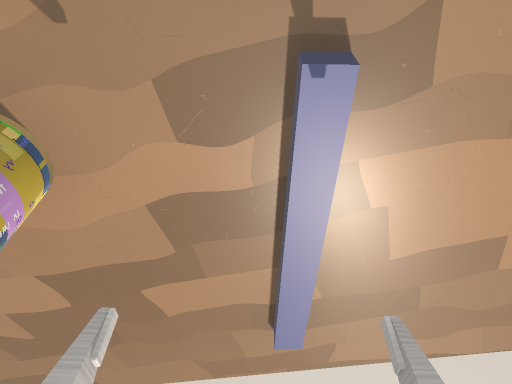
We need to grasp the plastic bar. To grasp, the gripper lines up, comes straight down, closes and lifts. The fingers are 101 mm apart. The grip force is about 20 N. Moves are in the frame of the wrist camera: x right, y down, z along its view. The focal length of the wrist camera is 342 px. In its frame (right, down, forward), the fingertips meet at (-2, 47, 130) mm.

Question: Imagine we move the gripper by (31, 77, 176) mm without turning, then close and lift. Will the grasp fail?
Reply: No.

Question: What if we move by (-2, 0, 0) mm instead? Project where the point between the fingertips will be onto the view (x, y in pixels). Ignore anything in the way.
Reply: (245, 315)

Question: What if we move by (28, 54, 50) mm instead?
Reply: (304, 383)
